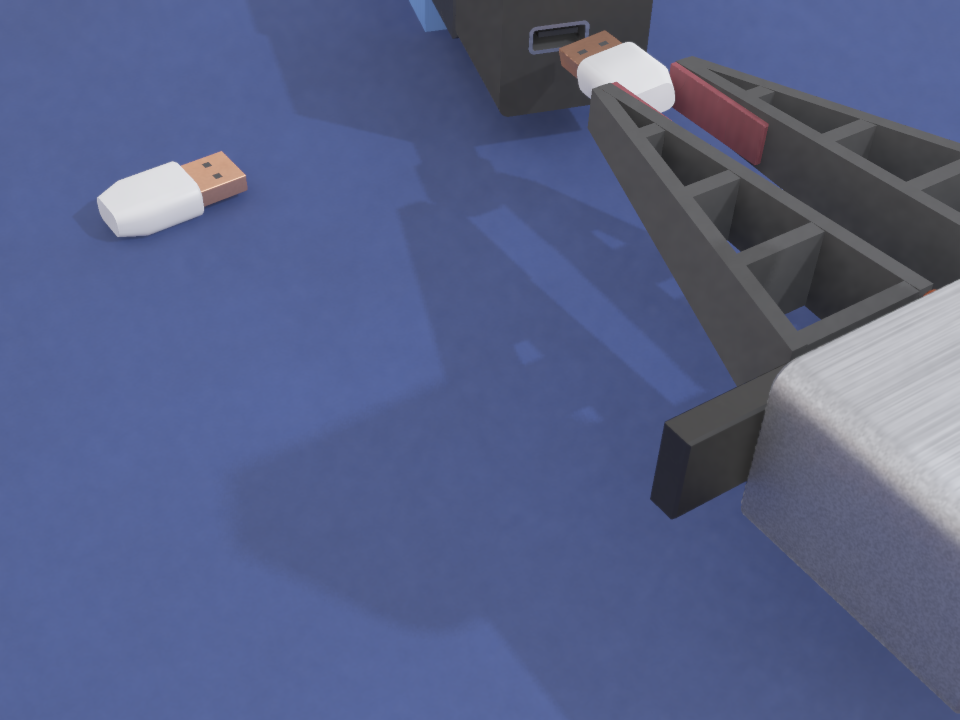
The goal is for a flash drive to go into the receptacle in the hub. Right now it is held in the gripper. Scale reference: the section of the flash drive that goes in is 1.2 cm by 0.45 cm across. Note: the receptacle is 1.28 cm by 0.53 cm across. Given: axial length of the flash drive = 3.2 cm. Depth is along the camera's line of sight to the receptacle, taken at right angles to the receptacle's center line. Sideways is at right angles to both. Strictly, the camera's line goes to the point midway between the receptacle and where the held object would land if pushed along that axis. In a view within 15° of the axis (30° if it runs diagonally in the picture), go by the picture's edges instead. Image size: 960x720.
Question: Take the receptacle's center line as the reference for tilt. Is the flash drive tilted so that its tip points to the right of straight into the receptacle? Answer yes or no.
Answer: no
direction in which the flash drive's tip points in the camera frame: [-0.39, -0.53, 0.75]
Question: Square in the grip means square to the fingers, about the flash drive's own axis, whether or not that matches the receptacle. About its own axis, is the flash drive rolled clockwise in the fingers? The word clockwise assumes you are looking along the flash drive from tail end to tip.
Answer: no
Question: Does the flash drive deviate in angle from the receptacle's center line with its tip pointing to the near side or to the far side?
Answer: far side
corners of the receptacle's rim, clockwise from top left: (533, 30), (585, 23), (584, 44), (532, 51)
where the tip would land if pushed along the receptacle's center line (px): (571, 30)
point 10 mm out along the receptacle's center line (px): (573, 59)
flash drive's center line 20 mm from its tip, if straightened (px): (614, 94)
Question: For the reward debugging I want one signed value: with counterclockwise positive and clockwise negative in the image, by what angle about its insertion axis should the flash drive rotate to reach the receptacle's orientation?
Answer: -11°
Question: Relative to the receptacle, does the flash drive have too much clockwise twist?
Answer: No.
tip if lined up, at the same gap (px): (570, 54)
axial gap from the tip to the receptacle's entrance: 0.8 cm
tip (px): (583, 47)
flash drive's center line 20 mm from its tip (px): (624, 80)
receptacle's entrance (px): (559, 37)
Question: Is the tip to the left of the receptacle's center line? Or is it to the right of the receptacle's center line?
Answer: right
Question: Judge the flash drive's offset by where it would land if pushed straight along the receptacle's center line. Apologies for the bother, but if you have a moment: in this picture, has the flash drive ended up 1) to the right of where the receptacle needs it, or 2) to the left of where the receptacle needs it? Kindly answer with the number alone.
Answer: 1
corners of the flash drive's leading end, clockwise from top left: (558, 48), (605, 29), (607, 47), (561, 66)
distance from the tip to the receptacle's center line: 0.3 cm
